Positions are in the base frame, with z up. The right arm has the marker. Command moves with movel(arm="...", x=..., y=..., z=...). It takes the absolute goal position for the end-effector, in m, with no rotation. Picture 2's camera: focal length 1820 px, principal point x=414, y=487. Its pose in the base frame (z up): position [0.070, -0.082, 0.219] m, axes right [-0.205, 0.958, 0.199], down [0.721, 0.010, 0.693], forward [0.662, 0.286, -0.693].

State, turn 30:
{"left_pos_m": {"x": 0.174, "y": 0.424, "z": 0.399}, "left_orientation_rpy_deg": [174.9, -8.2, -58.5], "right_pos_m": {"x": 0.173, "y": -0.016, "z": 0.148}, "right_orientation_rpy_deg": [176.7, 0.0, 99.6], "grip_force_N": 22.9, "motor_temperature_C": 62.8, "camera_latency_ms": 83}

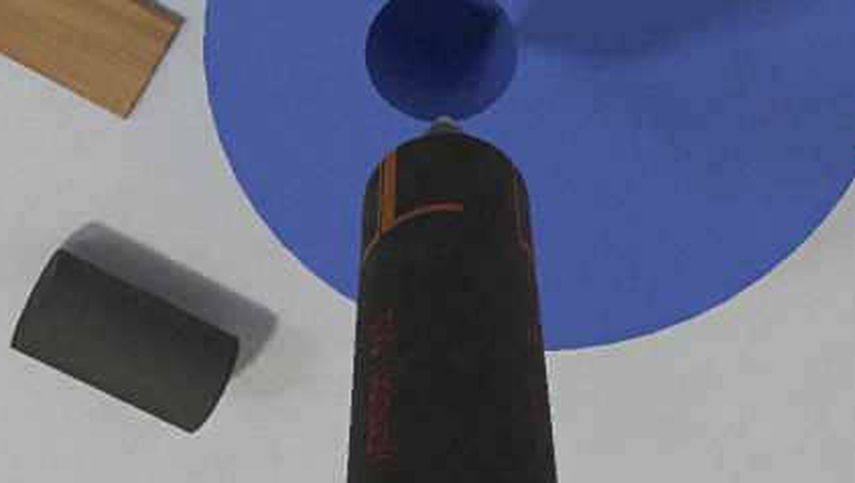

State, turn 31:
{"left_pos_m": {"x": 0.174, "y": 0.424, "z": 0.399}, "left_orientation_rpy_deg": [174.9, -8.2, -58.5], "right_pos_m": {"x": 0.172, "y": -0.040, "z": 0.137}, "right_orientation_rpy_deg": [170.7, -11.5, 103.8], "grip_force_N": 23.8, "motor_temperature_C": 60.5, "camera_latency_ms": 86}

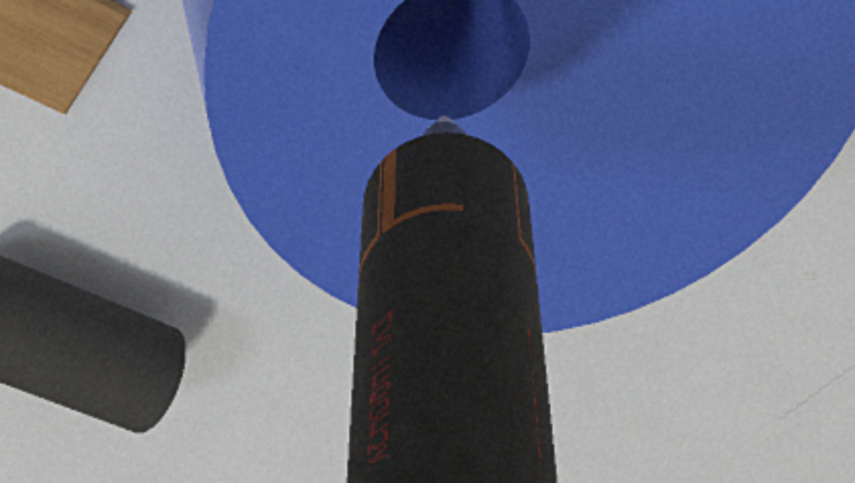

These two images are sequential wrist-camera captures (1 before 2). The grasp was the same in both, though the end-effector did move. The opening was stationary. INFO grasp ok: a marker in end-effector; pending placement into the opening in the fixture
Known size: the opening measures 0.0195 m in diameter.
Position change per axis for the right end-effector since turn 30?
{"x": -0.001, "y": -0.024, "z": -0.011}
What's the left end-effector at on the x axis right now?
0.174 m
